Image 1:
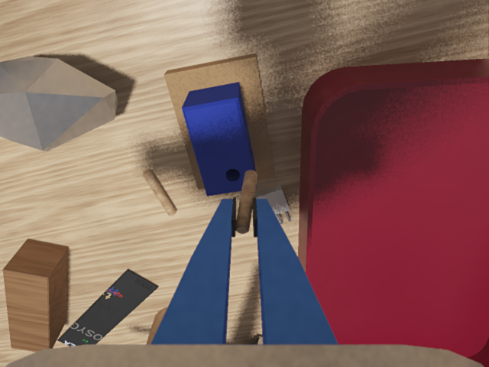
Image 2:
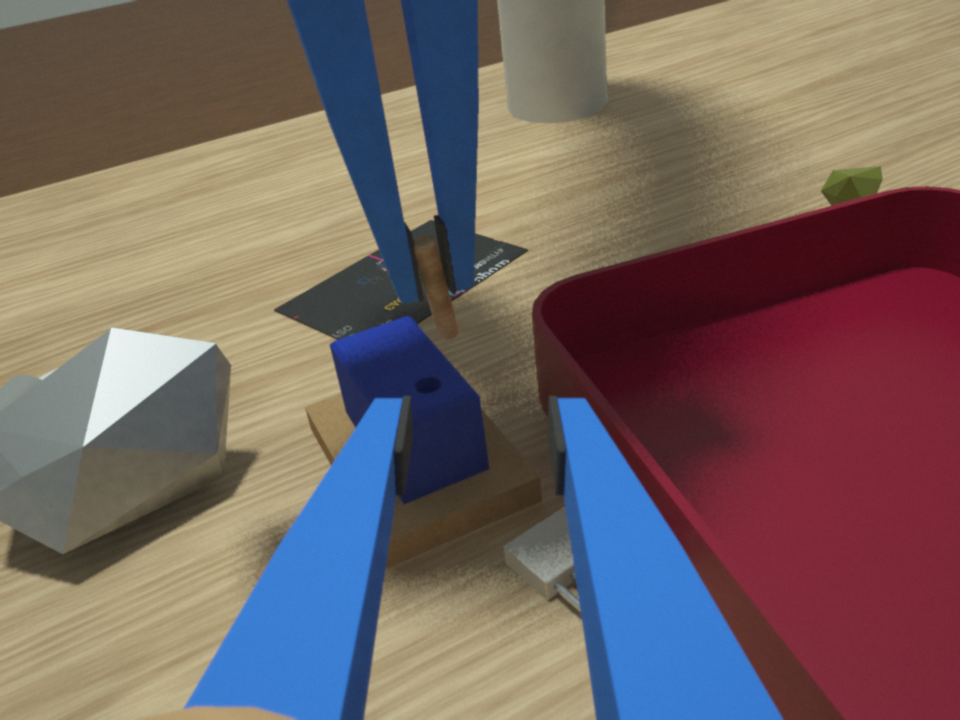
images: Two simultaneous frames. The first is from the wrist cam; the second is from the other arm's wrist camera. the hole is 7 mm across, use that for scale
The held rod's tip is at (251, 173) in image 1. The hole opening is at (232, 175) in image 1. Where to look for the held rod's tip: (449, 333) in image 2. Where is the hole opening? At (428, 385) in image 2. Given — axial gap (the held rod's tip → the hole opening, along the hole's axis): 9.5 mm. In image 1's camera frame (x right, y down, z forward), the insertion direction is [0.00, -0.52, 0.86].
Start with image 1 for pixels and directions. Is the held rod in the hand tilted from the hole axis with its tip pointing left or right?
right

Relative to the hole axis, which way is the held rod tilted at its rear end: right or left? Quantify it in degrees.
left, 7 degrees

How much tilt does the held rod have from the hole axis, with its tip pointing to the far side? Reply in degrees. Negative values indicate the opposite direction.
-13

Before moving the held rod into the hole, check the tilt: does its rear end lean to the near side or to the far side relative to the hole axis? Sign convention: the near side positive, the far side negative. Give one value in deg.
-13

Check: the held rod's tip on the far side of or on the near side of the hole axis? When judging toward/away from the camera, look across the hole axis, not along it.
near side

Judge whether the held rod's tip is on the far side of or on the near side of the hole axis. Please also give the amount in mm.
near side, 6 mm
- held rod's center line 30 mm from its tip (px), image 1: (242, 226)
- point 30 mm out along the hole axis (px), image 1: (230, 212)
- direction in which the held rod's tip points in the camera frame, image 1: [0.13, -0.69, 0.72]
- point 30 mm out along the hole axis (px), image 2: (410, 282)
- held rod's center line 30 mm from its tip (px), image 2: (424, 246)
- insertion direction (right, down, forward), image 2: [0.11, 0.82, 0.56]
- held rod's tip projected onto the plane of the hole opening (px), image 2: (453, 364)
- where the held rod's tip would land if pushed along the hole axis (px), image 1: (250, 163)
